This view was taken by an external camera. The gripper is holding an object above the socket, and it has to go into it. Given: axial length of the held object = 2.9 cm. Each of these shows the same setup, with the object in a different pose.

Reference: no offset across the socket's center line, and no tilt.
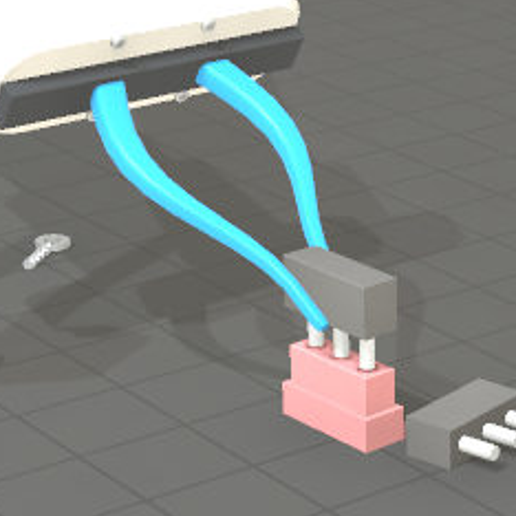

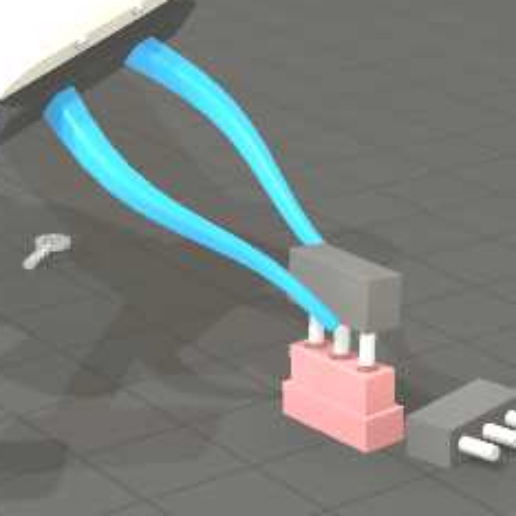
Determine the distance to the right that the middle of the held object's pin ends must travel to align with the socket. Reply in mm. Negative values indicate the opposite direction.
0

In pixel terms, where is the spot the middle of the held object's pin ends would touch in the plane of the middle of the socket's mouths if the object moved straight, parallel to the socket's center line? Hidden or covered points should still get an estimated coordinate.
[341, 356]

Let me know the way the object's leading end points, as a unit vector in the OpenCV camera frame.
[-0.11, 0.90, 0.43]

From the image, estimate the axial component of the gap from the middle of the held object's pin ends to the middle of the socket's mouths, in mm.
1 mm

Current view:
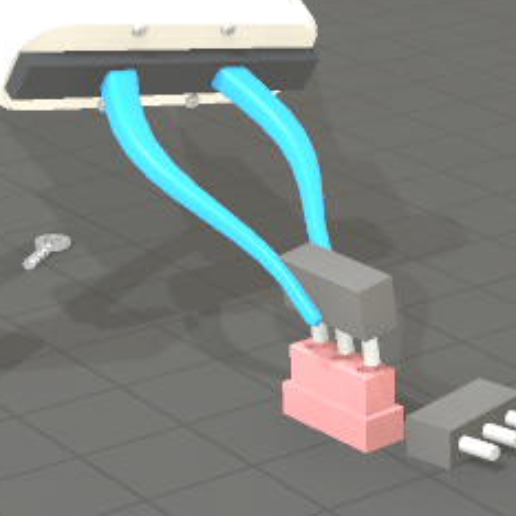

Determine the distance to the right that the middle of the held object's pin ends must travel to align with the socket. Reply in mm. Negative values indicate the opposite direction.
-1

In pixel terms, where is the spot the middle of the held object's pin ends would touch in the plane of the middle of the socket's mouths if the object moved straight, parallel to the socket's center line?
[346, 358]

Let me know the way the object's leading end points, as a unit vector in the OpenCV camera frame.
[0.05, 0.80, 0.60]

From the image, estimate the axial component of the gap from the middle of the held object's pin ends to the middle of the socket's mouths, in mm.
3 mm

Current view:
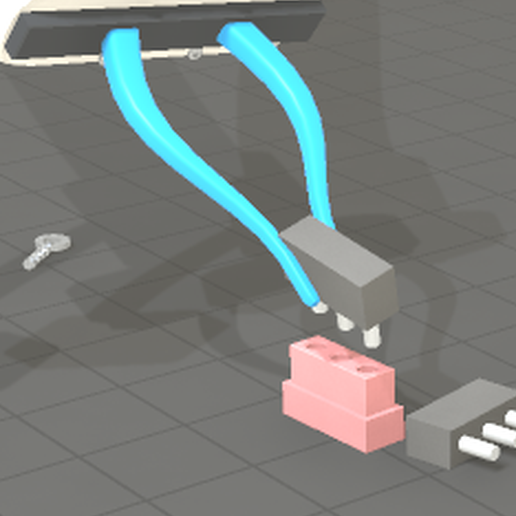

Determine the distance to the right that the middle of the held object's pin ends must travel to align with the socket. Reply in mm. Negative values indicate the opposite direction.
-2

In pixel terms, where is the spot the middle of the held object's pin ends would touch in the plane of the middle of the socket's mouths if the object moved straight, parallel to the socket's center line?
[347, 357]

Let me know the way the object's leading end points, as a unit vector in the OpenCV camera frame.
[0.01, 0.67, 0.74]

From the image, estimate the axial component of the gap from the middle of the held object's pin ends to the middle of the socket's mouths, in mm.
11 mm

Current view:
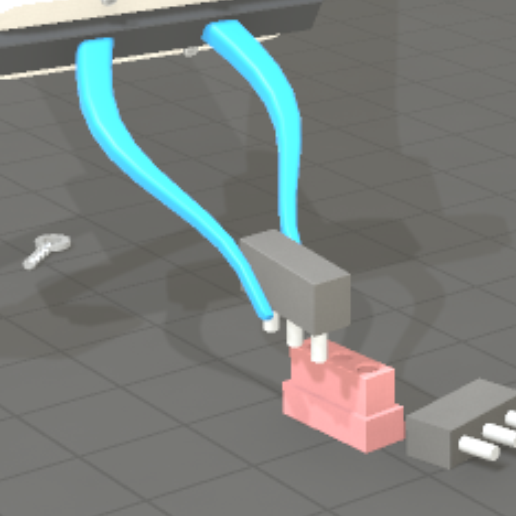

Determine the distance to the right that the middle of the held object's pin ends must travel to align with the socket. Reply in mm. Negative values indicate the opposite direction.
14

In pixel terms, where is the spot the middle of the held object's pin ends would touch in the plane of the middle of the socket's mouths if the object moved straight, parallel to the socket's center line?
[295, 367]

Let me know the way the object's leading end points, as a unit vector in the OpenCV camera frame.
[-0.09, 0.82, 0.57]

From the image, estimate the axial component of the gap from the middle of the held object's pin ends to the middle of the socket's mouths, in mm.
8 mm

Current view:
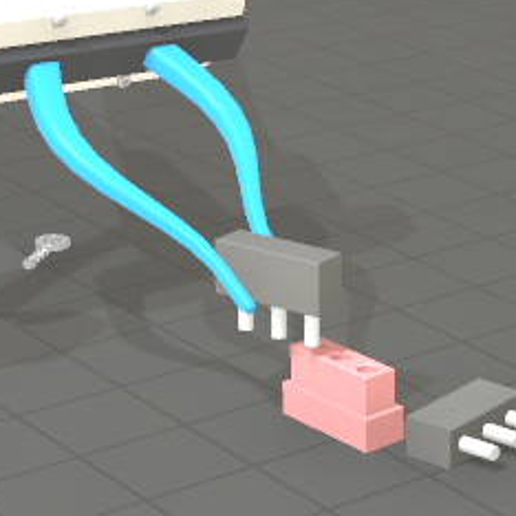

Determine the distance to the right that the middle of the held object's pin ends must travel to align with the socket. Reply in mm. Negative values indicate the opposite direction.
19

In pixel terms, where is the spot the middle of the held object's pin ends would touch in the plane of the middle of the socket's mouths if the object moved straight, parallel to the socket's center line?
[279, 348]

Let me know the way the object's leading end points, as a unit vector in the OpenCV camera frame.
[-0.07, 0.88, 0.47]

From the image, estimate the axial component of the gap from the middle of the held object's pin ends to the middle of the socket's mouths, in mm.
4 mm

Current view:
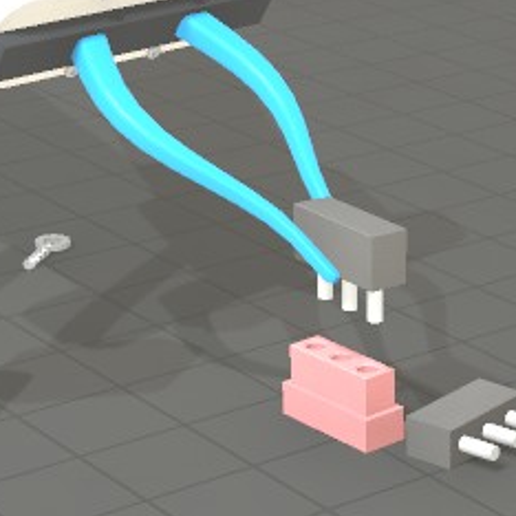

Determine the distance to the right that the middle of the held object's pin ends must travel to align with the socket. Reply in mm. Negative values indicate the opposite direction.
-3

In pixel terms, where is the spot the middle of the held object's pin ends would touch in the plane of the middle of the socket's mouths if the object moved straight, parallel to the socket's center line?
[351, 364]

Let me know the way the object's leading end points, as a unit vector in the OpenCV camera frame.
[-0.06, 0.87, 0.48]

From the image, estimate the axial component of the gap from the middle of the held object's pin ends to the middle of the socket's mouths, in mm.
18 mm

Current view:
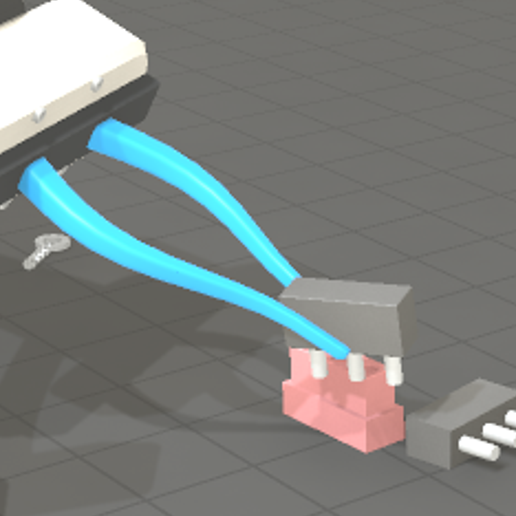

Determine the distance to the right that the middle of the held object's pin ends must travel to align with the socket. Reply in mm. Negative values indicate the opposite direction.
-5

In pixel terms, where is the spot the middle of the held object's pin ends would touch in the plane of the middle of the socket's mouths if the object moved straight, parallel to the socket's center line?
[357, 381]

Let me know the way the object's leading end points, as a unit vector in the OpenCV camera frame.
[0.05, 0.81, 0.58]

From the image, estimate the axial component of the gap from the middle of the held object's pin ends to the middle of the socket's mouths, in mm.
1 mm
